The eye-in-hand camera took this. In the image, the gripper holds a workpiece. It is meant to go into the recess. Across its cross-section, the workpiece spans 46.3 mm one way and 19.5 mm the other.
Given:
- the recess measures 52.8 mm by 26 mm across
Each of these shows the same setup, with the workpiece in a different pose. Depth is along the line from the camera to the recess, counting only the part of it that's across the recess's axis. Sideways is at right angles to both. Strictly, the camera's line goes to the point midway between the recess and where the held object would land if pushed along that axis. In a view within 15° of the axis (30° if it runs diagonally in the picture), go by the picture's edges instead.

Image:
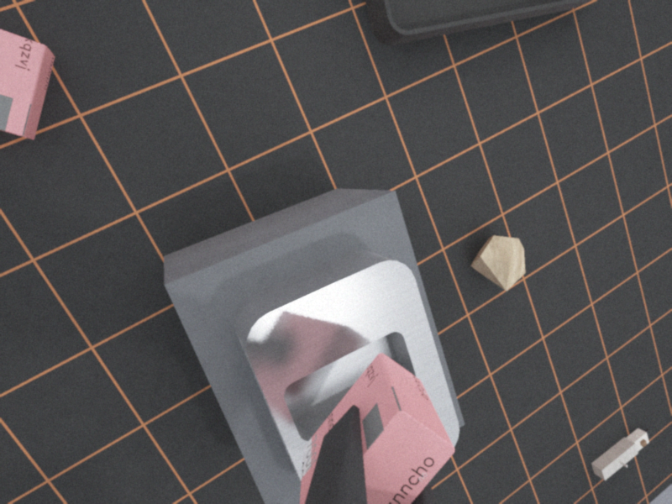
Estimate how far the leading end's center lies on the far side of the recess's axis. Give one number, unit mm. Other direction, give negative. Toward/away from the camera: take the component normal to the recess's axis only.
0.6
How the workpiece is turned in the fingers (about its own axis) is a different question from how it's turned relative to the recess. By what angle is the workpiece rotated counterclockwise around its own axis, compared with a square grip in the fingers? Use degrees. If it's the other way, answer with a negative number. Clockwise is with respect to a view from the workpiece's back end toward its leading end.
1.0
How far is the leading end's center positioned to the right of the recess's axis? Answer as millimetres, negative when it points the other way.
-5.2
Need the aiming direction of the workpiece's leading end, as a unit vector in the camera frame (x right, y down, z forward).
[-0.03, -0.16, 0.99]

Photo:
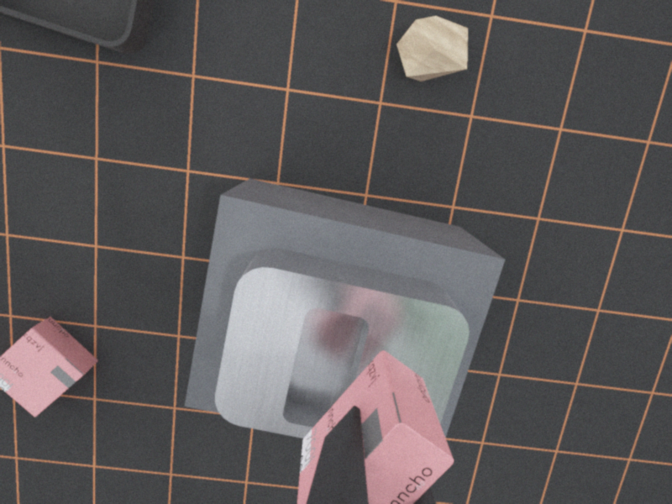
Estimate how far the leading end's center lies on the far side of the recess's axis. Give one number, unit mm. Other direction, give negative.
2.1
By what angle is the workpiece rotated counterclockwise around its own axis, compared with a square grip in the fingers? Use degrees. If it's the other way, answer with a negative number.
0.0
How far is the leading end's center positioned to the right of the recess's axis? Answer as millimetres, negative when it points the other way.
13.5
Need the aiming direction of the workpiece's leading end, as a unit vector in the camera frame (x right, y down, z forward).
[-0.01, -0.25, 0.97]
